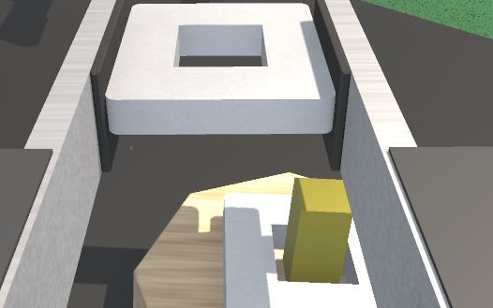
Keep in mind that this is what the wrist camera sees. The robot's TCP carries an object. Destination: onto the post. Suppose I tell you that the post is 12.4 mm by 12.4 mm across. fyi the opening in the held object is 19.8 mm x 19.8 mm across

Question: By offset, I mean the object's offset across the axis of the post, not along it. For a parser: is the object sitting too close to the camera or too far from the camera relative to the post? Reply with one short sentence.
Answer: It is too far from the camera.

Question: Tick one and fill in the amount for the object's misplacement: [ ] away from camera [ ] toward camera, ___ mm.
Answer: Away from camera, 1.4 mm

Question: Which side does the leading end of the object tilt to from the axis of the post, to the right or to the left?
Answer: right

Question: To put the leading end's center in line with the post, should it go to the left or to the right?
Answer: right

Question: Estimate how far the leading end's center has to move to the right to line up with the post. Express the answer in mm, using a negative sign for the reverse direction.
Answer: 27.2

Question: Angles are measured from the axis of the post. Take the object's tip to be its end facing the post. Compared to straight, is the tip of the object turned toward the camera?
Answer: No

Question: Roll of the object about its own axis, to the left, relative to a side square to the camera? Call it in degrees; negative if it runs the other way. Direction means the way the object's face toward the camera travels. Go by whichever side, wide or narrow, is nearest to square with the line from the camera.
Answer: 0

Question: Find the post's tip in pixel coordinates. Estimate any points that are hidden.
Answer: (322, 194)

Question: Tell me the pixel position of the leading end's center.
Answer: (220, 76)

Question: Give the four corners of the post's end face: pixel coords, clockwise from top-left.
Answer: (294, 177), (343, 179), (353, 213), (300, 210)

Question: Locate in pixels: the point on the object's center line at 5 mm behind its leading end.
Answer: (220, 57)

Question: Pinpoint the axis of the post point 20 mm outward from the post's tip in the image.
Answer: (334, 124)

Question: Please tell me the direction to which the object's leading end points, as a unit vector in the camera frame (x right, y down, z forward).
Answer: [0.00, 0.89, 0.46]

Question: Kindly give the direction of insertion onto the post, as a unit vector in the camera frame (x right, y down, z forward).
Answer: [-0.07, 0.91, 0.42]

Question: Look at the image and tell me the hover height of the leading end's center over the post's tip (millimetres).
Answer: 27.8 mm

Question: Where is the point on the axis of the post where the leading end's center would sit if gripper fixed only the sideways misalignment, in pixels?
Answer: (339, 95)

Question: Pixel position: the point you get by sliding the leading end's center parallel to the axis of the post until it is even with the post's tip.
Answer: (213, 174)

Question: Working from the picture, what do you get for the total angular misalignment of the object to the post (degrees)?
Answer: 5°
